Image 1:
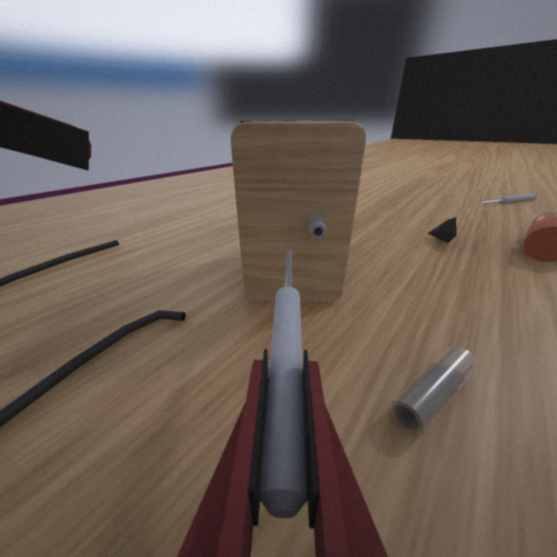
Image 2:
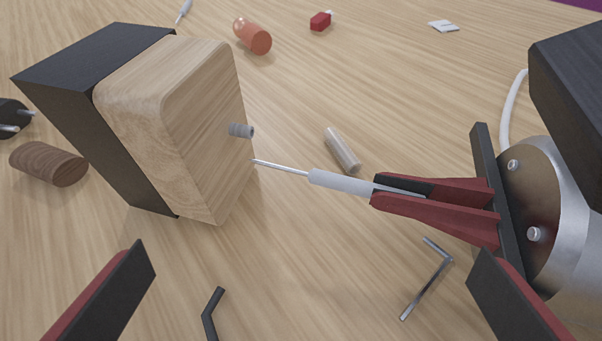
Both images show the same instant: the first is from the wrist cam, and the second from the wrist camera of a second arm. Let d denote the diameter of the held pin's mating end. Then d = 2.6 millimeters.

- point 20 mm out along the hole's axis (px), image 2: (286, 139)
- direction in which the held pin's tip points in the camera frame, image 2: [-0.96, -0.24, 0.16]

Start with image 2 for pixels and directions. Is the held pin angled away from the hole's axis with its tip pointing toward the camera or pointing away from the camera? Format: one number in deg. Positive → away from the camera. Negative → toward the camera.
-1.6

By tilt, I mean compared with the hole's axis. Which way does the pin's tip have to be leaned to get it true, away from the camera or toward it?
Away

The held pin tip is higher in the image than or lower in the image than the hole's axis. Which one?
lower

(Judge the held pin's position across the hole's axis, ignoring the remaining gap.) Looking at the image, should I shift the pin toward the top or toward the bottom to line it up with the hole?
Shift it toward the top of the image.
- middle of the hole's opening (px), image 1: (318, 231)
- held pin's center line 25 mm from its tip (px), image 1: (288, 279)
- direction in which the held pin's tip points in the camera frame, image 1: [0.04, -0.56, 0.83]
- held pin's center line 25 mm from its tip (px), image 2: (293, 170)
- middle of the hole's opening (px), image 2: (251, 132)
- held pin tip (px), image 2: (248, 159)

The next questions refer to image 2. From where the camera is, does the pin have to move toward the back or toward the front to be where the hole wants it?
back

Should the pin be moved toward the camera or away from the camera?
away from the camera
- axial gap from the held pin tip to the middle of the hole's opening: 0.0022 m
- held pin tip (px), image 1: (288, 248)
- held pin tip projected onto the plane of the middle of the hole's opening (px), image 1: (288, 246)
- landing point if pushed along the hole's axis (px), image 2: (244, 158)

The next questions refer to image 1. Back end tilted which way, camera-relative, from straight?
Away from the camera.

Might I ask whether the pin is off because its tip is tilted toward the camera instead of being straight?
Yes

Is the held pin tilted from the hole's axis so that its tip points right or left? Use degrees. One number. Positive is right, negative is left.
0.8
